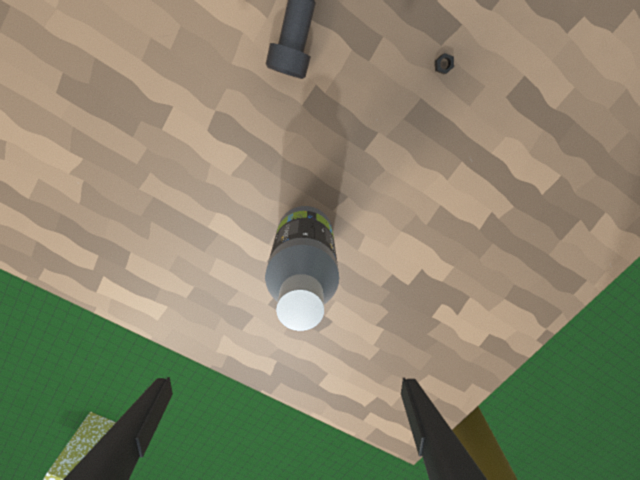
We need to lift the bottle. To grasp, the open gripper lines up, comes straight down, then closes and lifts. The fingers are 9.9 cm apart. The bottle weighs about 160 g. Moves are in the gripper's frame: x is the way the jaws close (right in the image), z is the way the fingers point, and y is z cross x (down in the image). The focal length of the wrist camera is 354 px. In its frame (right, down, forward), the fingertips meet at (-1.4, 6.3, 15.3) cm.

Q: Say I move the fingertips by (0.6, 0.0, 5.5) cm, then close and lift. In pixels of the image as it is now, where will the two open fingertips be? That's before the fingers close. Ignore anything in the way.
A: (218, 313) and (390, 313)

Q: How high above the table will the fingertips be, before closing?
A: 13.5 cm

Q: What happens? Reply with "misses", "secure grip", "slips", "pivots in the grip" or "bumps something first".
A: misses

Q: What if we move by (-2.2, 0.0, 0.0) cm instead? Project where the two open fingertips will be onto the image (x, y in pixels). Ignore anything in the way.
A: (119, 385) and (350, 385)

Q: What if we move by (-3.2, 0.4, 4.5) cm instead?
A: (144, 330) and (325, 330)

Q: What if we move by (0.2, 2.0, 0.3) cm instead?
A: (185, 413) and (400, 413)

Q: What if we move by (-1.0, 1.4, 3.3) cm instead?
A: (179, 359) and (365, 359)

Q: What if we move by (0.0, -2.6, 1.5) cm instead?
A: (175, 314) and (399, 315)

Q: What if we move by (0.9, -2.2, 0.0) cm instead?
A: (186, 343) and (429, 344)

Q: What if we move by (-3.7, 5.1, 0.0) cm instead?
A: (108, 468) and (314, 467)

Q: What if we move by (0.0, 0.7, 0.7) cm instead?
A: (179, 385) and (396, 385)
